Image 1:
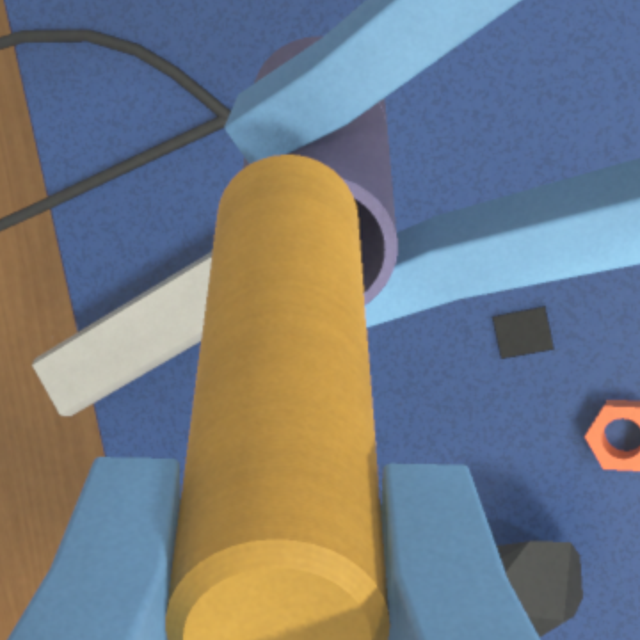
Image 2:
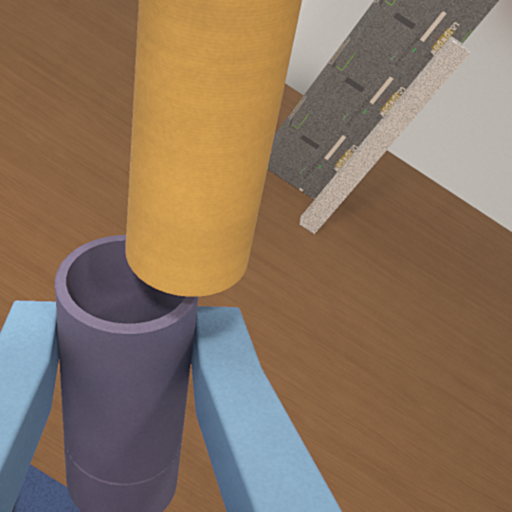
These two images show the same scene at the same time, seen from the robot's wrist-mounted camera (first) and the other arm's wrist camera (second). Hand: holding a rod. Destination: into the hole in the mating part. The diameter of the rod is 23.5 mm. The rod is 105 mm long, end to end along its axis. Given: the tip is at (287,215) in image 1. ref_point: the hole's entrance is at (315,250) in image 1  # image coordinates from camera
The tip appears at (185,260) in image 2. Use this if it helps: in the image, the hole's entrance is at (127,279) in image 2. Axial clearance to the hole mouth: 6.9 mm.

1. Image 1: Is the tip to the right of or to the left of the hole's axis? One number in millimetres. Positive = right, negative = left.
-5.0

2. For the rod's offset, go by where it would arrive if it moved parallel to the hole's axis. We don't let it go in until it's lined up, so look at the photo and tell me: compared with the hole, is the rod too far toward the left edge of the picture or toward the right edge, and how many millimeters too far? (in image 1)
Toward the left edge, 5.0 mm

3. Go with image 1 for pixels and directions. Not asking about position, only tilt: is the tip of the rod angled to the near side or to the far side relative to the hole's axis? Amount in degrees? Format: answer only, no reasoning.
far side, 2°

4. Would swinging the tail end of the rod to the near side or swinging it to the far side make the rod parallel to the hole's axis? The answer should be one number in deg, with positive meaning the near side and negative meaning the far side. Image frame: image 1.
-2

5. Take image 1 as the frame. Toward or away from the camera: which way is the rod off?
Toward the camera

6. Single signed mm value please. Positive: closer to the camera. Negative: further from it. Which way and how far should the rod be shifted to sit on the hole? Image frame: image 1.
-10.1

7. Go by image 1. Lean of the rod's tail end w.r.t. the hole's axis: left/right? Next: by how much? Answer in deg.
right, 1°

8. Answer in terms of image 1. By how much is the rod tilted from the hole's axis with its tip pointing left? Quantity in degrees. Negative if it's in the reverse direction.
1
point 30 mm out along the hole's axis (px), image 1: (313,340)
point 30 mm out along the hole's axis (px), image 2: (130,152)
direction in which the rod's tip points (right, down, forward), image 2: [-0.04, 0.74, 0.67]
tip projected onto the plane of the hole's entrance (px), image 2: (183,286)
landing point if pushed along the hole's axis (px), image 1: (288,197)

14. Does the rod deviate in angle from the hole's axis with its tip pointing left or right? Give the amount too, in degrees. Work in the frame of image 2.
left, 1°

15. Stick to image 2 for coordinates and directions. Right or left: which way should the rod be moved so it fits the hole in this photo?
left
